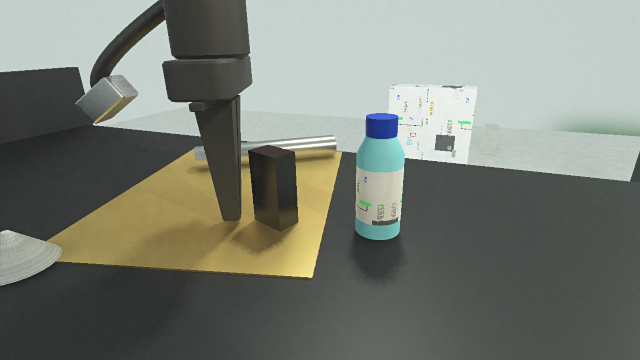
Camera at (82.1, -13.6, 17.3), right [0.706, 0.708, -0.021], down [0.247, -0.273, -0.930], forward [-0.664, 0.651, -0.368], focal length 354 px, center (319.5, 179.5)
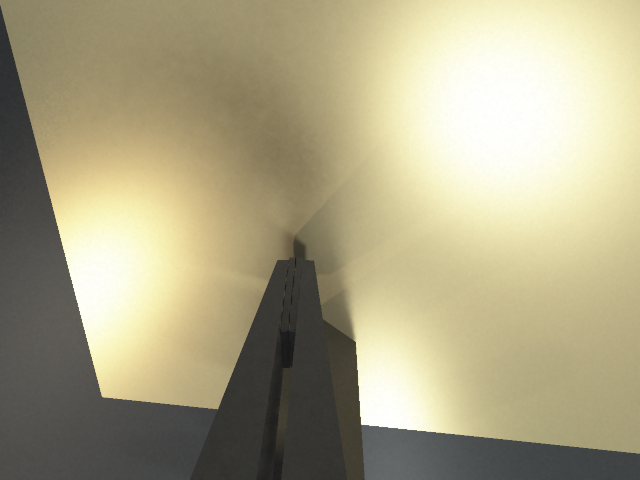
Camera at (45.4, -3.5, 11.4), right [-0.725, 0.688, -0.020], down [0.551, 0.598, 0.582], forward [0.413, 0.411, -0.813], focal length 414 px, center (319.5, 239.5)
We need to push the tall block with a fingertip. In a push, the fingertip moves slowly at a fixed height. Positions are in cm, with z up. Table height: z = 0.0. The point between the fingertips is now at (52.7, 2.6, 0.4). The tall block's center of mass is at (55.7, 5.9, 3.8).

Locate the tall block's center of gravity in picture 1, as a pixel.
(273, 187)
